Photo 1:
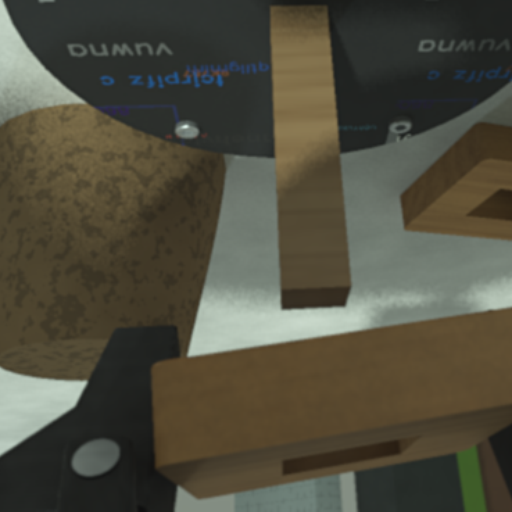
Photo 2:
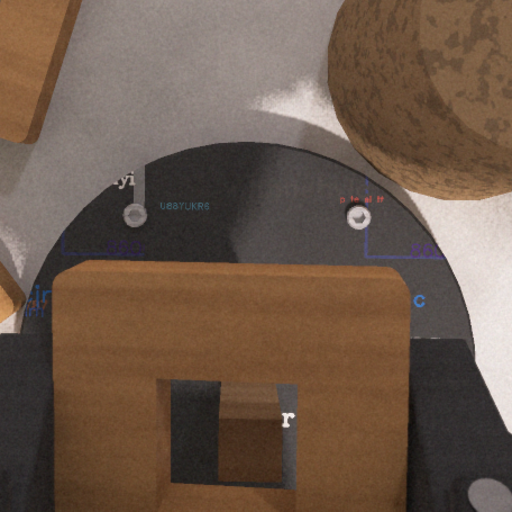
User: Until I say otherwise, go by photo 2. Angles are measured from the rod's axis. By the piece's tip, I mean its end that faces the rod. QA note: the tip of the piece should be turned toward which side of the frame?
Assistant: Left
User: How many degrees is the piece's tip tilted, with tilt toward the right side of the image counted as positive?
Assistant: 5.7°
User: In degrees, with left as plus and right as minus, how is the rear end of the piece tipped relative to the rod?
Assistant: +5.7°
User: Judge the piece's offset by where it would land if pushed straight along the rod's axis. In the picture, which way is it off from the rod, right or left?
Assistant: left
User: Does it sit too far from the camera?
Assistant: No.
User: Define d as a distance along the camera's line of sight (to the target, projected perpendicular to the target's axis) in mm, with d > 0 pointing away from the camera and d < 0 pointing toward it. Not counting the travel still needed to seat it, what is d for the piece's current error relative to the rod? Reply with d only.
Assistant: -6.6
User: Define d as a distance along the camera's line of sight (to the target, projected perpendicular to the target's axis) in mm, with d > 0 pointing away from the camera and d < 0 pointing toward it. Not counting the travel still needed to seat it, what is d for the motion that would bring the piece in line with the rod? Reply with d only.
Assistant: 6.6
